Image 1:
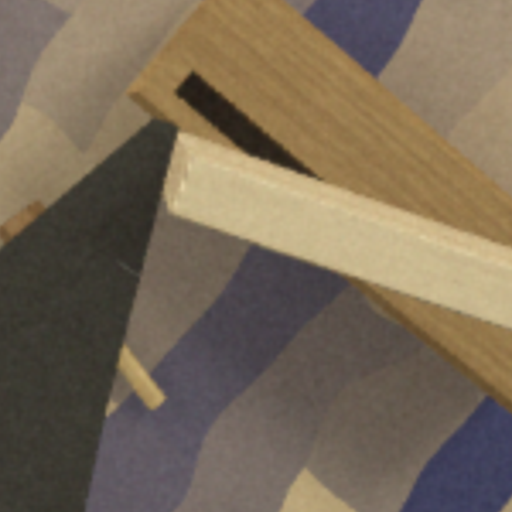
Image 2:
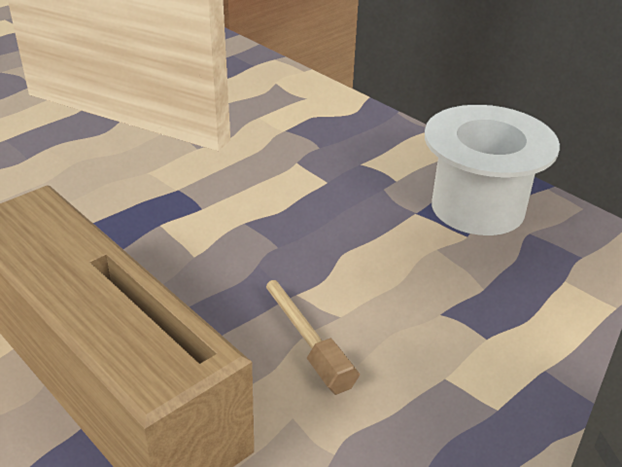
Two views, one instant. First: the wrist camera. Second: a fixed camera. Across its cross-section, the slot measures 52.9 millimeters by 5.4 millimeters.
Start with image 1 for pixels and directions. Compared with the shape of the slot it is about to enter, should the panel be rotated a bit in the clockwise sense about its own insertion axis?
Yes
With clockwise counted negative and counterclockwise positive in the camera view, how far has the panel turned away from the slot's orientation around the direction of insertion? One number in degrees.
+20°
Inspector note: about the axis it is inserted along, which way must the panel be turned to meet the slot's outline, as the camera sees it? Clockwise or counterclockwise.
clockwise
